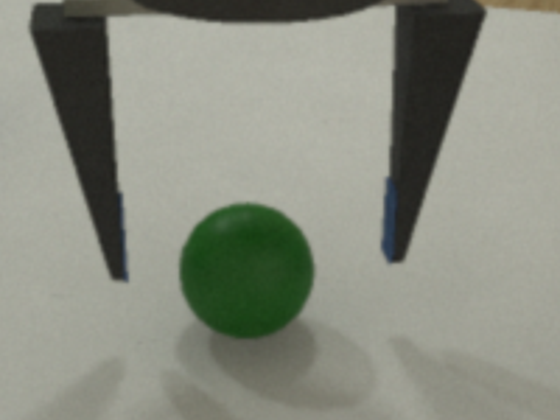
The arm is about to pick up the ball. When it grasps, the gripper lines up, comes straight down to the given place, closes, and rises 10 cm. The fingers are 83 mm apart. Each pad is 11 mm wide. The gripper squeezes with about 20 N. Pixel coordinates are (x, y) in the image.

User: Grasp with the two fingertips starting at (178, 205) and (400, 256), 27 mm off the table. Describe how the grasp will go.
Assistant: A finger catches its edge, and pushes it aside.
